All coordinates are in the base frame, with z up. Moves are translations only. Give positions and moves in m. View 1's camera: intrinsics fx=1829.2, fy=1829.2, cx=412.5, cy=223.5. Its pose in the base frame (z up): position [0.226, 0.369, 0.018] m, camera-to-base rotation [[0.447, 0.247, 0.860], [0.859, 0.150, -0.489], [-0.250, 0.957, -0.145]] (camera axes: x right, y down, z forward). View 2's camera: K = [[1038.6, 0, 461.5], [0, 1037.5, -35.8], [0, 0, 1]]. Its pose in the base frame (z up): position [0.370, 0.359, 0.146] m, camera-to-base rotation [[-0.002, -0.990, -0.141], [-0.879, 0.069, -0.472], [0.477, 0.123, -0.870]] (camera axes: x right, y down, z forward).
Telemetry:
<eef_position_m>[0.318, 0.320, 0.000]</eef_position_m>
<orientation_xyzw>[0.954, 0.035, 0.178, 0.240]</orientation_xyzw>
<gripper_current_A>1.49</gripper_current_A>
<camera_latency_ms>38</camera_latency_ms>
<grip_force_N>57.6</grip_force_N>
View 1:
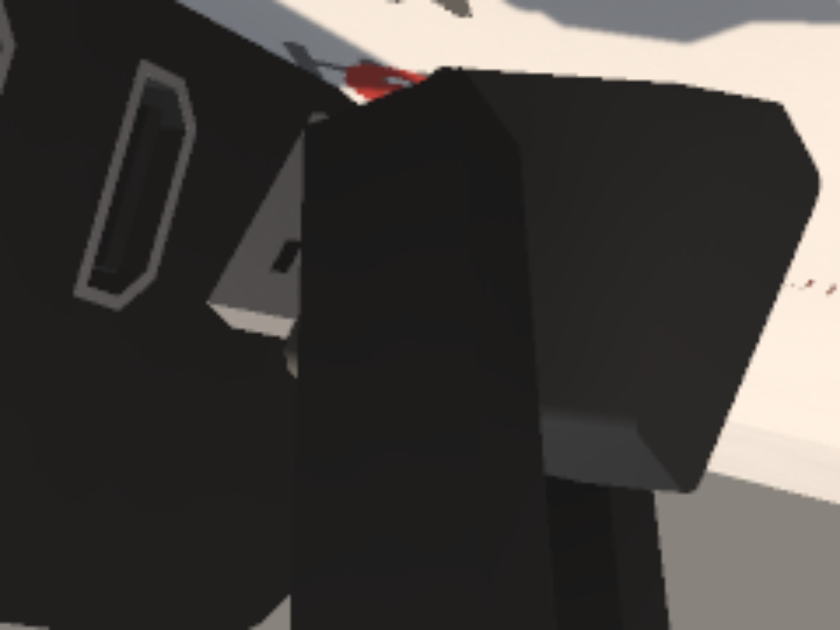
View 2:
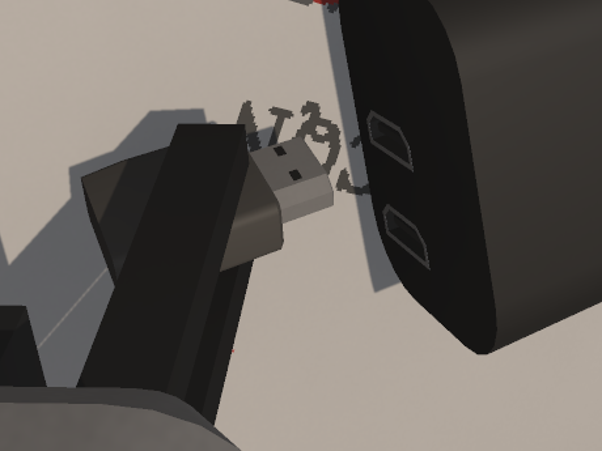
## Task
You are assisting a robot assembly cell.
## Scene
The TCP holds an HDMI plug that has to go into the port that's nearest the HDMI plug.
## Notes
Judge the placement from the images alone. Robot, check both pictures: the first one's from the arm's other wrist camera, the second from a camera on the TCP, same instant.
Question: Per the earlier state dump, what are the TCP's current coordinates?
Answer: [0.318, 0.320, 0.000]

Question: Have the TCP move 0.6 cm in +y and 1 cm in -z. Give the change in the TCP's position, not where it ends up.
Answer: [0.000, 0.006, -0.010]

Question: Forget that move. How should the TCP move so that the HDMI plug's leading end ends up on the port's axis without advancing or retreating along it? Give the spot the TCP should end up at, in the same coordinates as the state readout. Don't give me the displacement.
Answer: [0.318, 0.320, -0.001]
